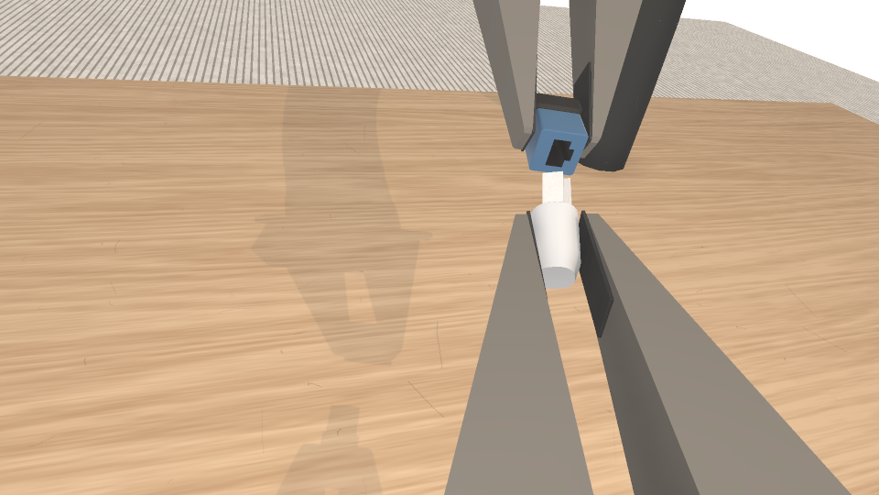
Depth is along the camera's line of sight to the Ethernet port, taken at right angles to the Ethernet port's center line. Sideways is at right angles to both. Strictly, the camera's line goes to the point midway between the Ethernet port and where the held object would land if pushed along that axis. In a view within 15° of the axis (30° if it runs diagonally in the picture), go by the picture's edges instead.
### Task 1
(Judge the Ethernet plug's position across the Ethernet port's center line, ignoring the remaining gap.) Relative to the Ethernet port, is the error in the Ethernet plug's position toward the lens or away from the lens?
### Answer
Toward the lens

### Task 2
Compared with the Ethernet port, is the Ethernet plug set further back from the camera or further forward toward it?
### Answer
Further forward

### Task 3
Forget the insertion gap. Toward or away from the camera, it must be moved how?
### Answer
Away from the camera

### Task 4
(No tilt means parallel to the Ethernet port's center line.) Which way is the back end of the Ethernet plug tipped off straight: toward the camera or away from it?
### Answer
The back end is tipped away from the camera.

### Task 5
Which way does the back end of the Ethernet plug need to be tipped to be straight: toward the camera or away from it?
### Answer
The back end needs to be tipped toward the camera.

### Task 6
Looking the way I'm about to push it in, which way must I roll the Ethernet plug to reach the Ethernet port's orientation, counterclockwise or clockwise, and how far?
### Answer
Clockwise, 23°.

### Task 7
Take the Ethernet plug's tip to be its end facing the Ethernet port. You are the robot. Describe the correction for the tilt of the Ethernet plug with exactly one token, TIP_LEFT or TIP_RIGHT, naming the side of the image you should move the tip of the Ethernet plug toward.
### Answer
TIP_LEFT

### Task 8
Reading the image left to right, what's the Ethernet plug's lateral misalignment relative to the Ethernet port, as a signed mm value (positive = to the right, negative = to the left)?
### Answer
-4 mm

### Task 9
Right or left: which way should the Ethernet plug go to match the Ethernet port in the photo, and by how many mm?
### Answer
Right, 4 mm
